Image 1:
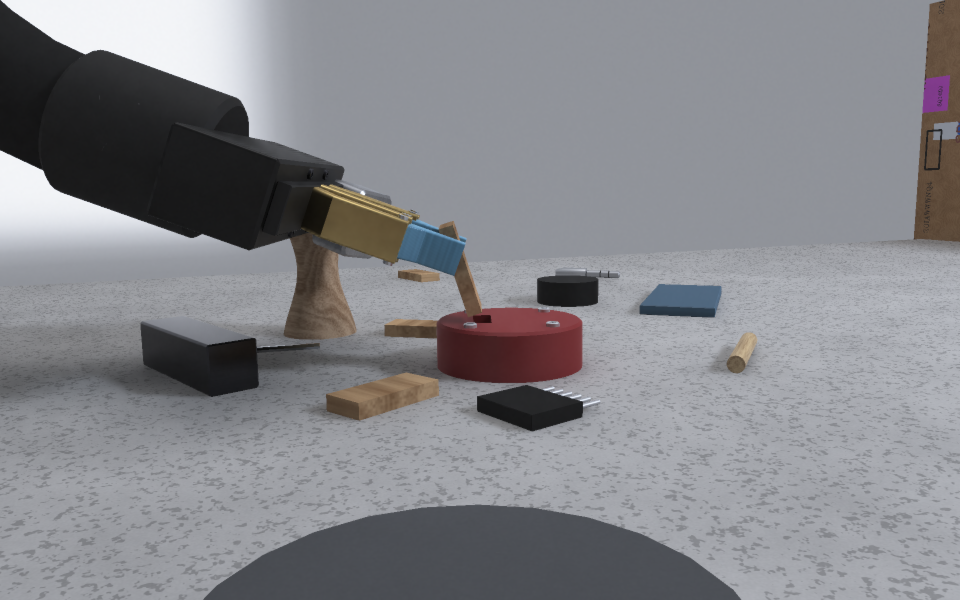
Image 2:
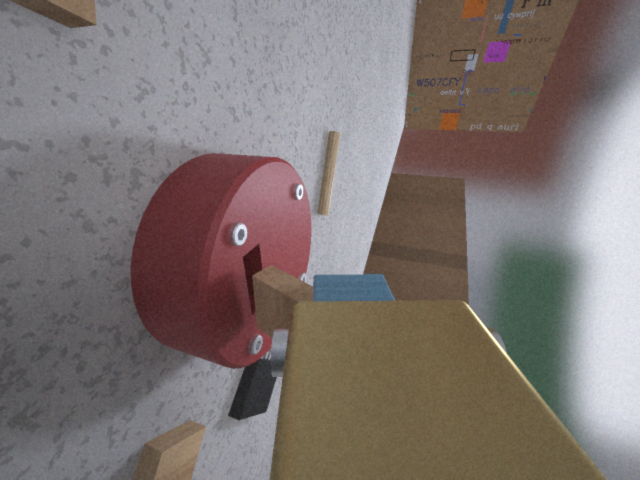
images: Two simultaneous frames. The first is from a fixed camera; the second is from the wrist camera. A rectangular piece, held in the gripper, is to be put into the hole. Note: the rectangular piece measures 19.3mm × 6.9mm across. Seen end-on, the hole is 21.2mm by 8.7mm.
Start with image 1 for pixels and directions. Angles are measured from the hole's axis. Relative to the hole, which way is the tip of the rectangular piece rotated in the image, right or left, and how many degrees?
Right, 17 degrees
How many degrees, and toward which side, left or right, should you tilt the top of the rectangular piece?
17 degrees, right
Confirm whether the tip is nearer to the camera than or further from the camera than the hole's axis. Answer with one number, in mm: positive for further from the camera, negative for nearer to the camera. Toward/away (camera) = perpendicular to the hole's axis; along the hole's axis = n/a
-3
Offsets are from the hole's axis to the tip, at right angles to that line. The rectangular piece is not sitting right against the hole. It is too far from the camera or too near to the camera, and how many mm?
Too near to the camera, by 3 mm.
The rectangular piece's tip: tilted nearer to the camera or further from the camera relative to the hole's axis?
Further
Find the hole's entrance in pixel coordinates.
[482, 319]
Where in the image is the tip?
[474, 310]
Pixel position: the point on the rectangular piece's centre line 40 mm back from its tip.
[448, 231]
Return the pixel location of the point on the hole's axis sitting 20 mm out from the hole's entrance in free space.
[481, 277]
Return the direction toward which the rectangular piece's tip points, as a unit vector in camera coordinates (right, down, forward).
[0.31, 0.93, 0.19]
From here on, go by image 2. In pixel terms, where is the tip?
[264, 297]
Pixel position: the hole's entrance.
[255, 280]
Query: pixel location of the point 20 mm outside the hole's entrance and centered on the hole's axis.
[317, 293]
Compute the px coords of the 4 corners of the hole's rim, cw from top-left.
[242, 257], [259, 243], [266, 298], [251, 315]
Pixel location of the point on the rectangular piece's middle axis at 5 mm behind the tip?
[276, 304]
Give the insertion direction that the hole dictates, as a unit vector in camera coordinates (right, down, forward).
[-0.94, -0.15, 0.30]
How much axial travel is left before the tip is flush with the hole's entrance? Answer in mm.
5 mm
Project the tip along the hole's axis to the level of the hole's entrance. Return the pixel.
[250, 293]
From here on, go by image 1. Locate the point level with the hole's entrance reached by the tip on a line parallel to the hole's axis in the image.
[475, 320]
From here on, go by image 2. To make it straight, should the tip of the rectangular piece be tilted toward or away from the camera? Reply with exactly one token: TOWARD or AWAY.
TOWARD
